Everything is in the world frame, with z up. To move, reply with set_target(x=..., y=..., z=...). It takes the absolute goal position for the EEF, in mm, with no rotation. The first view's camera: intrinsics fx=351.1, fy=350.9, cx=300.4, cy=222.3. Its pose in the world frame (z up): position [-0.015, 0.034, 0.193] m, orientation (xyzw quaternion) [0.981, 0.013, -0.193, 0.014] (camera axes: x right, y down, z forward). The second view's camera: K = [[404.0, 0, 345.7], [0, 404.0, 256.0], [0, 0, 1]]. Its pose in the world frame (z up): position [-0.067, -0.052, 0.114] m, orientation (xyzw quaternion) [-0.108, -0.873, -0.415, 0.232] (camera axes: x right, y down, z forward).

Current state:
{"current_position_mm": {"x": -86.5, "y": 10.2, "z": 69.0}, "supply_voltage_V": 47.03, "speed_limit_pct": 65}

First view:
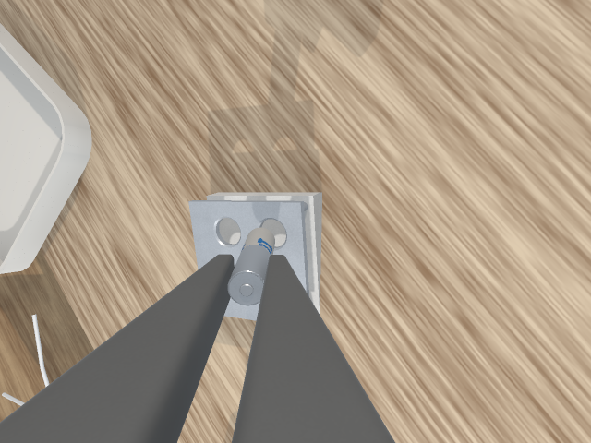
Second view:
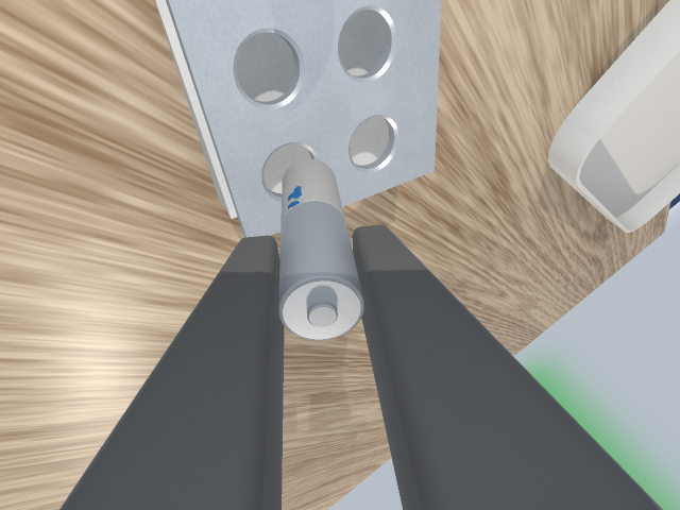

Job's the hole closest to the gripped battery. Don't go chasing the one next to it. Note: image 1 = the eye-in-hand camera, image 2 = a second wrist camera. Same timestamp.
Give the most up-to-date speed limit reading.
65%
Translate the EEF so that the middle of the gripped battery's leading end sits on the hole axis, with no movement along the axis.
set_target(x=-85.5, y=10.9, z=69.1)
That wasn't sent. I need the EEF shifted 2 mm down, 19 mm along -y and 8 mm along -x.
set_target(x=-94.5, y=-8.8, z=67.0)
